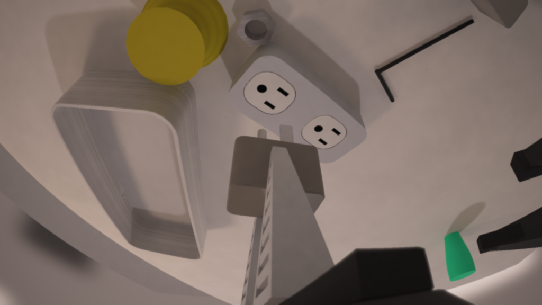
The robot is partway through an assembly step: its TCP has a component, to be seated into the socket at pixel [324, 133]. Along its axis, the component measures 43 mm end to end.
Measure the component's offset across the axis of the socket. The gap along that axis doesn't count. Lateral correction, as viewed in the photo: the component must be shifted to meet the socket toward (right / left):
Right
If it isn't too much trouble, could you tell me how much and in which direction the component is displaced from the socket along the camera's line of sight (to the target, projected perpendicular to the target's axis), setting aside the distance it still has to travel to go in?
31 mm toward the camera
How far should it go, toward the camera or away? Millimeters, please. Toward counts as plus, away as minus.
-31 mm
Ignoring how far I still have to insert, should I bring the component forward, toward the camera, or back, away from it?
I should bring it back.
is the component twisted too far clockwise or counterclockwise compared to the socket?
counterclockwise
